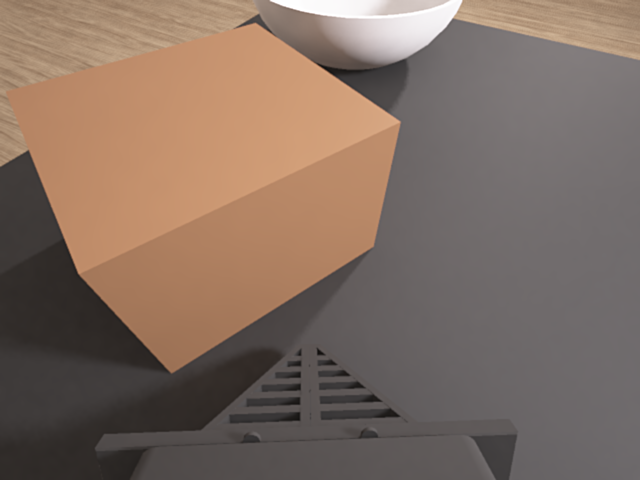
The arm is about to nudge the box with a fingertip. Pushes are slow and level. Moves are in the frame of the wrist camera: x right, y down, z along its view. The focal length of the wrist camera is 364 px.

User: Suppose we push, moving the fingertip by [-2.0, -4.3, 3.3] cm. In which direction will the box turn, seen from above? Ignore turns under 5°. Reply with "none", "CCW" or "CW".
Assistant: CCW
